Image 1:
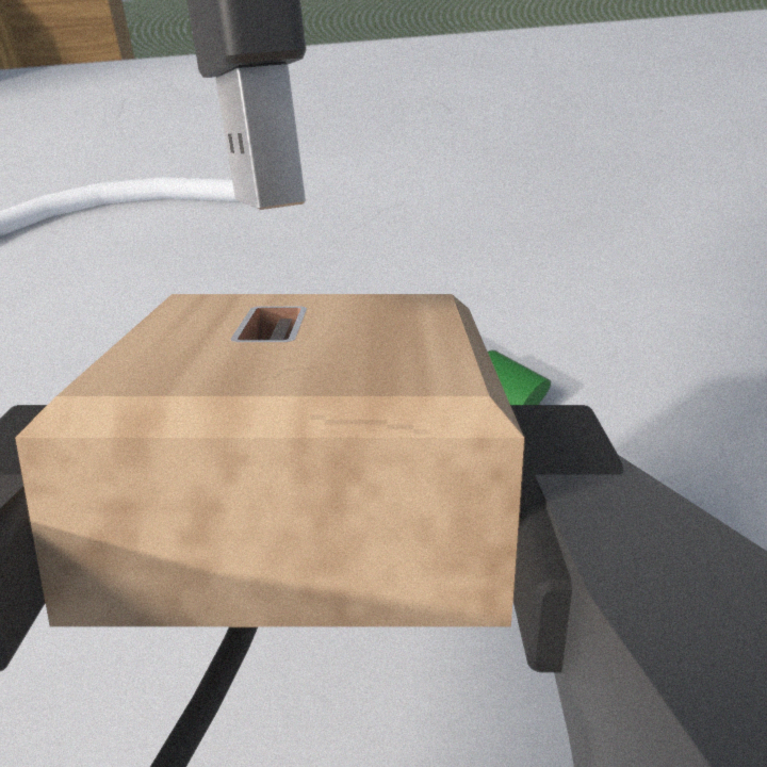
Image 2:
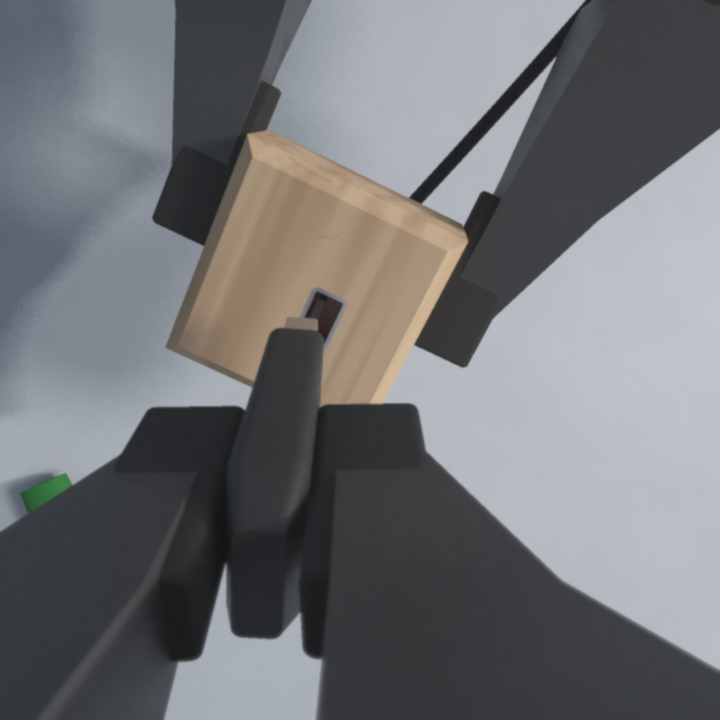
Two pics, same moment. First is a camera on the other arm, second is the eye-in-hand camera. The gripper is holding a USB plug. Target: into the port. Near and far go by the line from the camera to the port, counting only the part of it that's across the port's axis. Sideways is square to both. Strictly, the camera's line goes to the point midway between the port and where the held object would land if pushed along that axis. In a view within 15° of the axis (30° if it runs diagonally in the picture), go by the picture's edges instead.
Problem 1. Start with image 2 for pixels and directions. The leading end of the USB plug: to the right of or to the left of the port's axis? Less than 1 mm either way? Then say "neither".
neither
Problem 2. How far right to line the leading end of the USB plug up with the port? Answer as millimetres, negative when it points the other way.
0.3
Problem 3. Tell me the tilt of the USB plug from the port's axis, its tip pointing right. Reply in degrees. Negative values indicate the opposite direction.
-6
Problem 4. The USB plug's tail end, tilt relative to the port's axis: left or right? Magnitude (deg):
right, 6 degrees
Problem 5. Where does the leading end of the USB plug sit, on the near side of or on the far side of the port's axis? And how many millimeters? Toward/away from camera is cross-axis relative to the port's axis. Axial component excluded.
far side, 0.4 mm
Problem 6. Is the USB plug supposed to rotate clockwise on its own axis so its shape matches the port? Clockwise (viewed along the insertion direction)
yes
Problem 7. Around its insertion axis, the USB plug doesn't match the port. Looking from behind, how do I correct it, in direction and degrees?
Clockwise by 20°
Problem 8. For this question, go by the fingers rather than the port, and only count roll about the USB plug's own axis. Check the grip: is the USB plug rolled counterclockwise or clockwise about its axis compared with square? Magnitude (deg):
clockwise, 5 degrees
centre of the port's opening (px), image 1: x=271, y=323
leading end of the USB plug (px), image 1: x=268, y=202
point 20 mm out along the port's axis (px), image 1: x=260, y=114
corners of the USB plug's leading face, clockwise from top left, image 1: x=234, y=201, x=277, y=195, x=307, y=203, x=258, y=210
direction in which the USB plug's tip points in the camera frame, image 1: [0.10, 0.94, 0.34]
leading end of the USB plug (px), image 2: x=300, y=355
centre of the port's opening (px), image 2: x=314, y=329
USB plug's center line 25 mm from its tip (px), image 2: x=285, y=437
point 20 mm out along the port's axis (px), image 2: x=294, y=374
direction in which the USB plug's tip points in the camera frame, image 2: [-0.01, -0.38, 0.92]
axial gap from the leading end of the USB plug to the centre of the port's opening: 12.0 mm
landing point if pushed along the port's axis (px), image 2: x=312, y=331
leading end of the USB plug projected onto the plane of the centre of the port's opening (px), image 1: x=274, y=322
